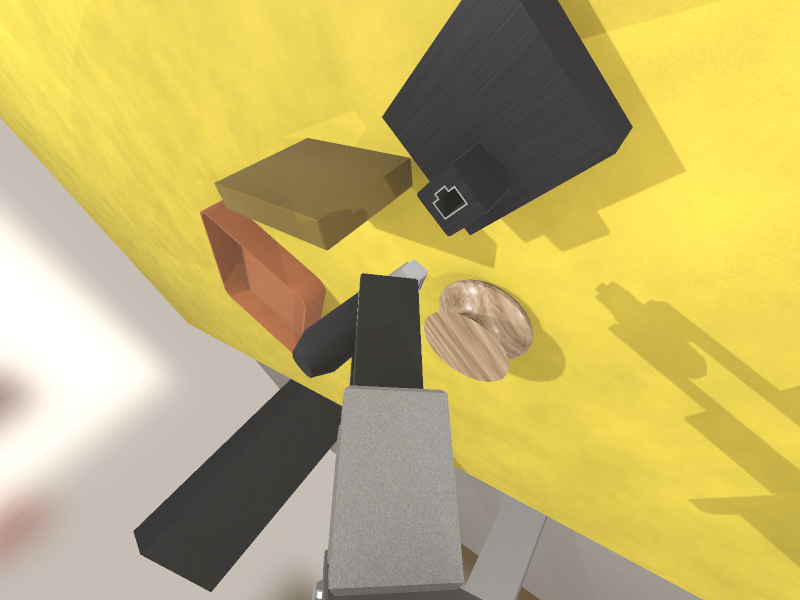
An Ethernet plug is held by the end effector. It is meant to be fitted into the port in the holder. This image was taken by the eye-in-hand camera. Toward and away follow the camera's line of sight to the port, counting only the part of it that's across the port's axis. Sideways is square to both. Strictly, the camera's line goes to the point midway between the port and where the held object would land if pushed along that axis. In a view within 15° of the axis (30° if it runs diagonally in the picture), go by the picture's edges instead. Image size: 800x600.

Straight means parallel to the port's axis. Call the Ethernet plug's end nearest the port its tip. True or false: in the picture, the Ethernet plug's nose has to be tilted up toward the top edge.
True

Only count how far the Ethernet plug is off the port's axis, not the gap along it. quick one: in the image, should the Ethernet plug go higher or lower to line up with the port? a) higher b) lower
a

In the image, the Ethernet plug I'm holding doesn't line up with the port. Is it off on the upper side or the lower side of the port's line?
lower

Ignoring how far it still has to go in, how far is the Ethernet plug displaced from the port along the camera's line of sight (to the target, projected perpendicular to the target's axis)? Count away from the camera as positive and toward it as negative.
+9.8 mm

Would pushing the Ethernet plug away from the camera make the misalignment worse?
Yes

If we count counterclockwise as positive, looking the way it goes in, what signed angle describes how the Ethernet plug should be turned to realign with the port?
-26°

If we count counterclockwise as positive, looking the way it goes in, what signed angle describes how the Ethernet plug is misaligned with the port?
26°
